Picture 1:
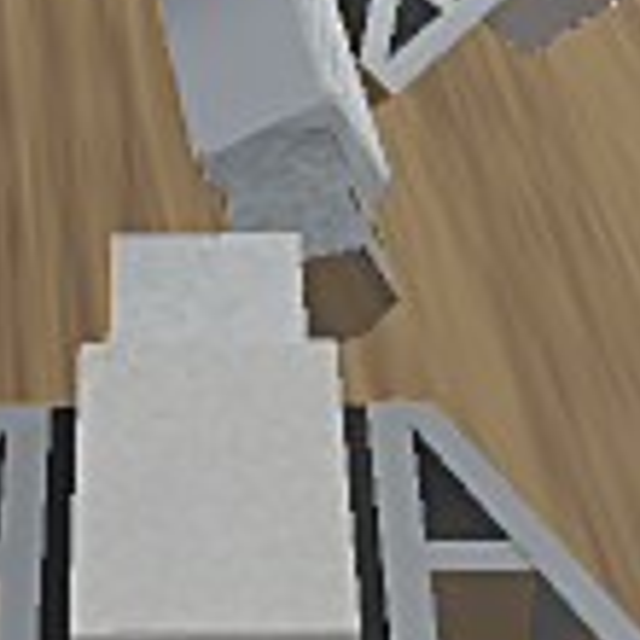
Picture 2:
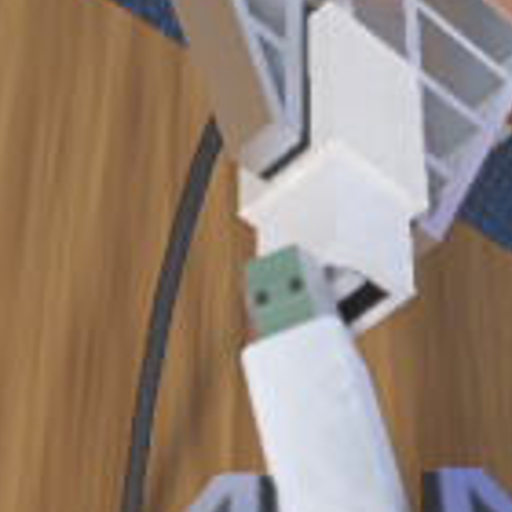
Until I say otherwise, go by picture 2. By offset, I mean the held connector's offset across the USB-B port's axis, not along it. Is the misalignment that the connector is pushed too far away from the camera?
No

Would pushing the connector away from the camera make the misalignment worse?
No

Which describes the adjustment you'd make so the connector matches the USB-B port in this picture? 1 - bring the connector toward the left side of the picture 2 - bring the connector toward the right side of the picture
2

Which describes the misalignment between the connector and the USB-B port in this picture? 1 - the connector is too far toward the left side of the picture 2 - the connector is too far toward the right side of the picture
1

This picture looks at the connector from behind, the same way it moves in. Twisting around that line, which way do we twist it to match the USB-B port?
Counterclockwise.

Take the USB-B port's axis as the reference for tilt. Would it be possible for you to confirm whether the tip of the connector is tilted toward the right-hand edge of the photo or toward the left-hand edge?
It is tilted toward the left-hand edge.

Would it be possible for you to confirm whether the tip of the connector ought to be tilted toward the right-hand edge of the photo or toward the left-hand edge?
It ought to be tilted toward the right-hand edge.
